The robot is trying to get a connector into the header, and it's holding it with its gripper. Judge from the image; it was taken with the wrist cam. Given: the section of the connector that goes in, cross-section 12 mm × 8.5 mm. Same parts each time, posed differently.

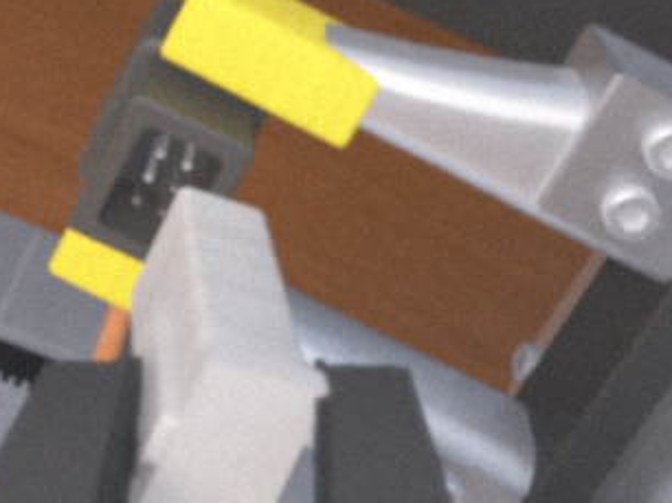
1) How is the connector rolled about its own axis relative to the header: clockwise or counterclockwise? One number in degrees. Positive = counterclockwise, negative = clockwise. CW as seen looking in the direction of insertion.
2
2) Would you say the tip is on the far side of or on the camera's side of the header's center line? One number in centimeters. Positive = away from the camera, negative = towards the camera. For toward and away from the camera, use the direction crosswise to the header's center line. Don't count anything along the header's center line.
-0.2
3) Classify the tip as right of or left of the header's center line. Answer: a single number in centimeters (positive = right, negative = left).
0.5
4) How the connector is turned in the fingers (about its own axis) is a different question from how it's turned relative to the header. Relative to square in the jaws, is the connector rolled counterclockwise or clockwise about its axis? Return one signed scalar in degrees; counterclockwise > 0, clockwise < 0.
-25
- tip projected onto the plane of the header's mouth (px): (208,186)

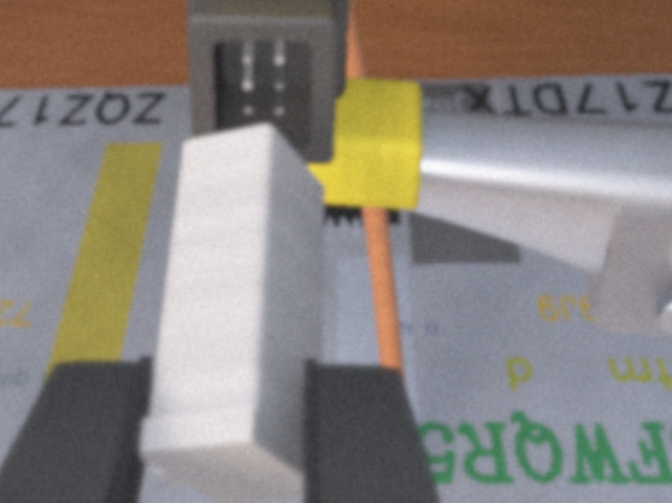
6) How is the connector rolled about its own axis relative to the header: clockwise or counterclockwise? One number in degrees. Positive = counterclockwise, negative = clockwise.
24
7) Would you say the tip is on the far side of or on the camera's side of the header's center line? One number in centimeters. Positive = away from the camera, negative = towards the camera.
0.2
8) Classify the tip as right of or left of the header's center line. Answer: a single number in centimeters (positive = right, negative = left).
0.0
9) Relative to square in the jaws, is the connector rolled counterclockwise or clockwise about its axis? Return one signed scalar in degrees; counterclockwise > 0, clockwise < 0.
24
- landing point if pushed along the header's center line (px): (260,109)
